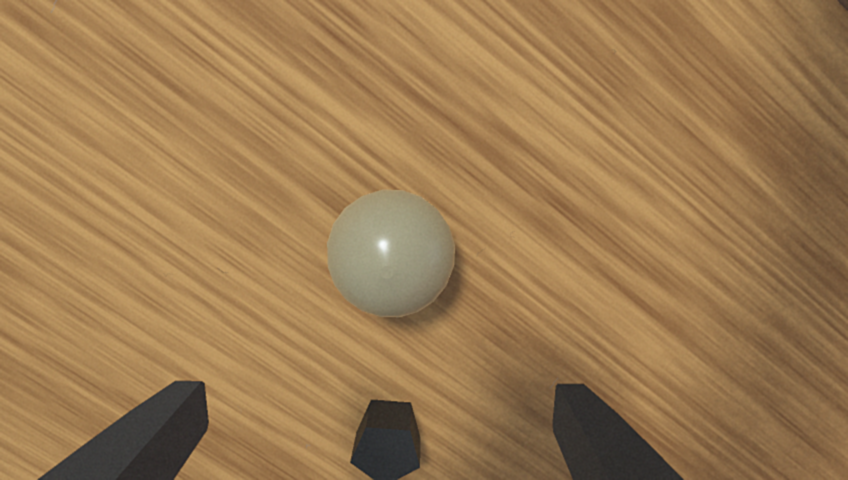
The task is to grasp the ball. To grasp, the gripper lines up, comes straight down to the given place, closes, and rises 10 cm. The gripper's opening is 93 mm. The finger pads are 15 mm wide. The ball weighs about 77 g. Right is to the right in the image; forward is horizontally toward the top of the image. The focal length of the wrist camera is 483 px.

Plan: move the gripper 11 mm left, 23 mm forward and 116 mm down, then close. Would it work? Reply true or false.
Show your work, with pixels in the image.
Open fingertips: (282, 226) and (472, 228)
Their height above the table: 31 mm
Way in: clear.
The fingers overlap it by 31 mm from their tips.
Width at the pads: 61 mm
Once gripped, the pads press on it about 20° from head-on.
Weight: about 77 g
Center of mass: (391, 253), 13 mm horizontally from the middle of where it's gripped
The pads can hold that.
Answer: true

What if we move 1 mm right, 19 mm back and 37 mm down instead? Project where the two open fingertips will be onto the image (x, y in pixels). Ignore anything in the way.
(260, 392) and (524, 394)

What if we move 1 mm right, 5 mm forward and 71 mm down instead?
(282, 294) and (510, 296)

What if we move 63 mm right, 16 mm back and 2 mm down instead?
(441, 450) and (771, 452)

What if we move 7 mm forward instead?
(204, 379) and (555, 381)

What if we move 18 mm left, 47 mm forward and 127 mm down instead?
(270, 175) and (456, 177)

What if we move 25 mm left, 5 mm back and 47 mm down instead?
(195, 342) and (450, 344)
